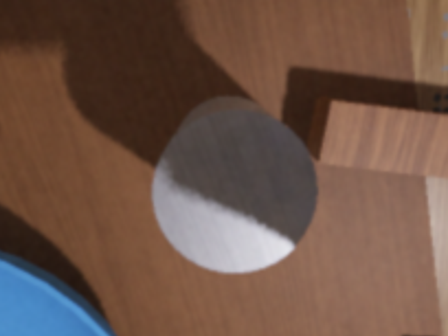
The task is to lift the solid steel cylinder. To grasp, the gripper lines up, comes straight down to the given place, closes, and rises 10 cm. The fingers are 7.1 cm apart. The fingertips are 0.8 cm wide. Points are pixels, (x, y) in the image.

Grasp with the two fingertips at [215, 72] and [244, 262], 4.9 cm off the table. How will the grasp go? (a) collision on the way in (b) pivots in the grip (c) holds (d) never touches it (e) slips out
c
